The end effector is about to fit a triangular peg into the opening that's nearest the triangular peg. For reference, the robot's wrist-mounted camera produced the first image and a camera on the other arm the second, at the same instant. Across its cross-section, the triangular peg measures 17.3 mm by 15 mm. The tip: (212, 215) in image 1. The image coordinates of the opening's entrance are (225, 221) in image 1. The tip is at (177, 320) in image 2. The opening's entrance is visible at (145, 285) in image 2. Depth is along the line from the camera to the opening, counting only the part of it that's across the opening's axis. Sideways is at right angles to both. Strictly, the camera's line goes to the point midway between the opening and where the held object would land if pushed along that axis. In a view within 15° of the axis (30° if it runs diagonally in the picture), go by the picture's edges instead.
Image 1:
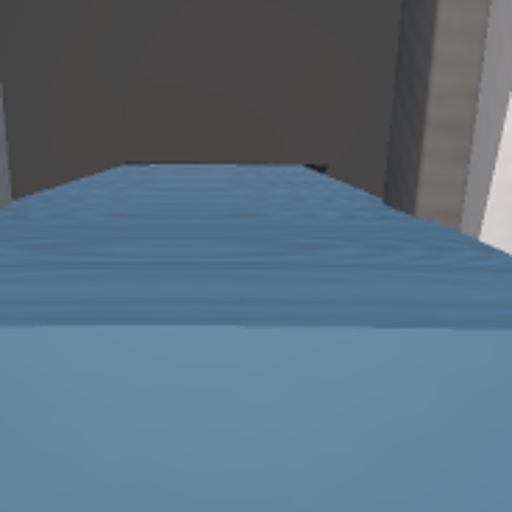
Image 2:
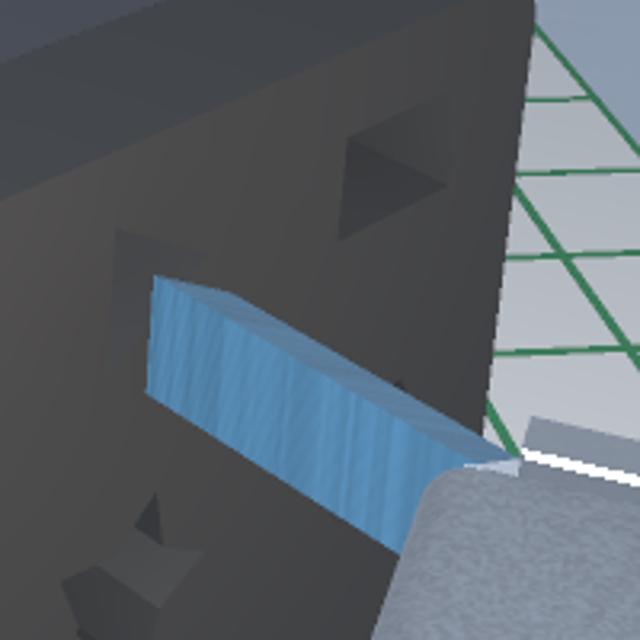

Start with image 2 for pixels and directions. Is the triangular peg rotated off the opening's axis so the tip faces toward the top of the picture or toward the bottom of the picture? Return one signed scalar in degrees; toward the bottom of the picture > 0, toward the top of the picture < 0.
-1
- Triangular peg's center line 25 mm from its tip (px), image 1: (209, 237)
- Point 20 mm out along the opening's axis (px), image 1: (228, 238)
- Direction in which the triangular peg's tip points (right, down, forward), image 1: [0.02, -0.27, 0.96]
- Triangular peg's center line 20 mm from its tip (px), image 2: (300, 394)
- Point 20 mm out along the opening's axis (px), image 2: (264, 354)
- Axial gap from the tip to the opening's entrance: 7 mm
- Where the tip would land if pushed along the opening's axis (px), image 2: (138, 297)
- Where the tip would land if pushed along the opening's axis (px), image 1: (212, 210)

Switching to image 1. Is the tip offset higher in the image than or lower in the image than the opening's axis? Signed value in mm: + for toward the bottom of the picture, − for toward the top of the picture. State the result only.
-1

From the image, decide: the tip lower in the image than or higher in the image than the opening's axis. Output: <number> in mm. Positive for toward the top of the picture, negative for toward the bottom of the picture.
1
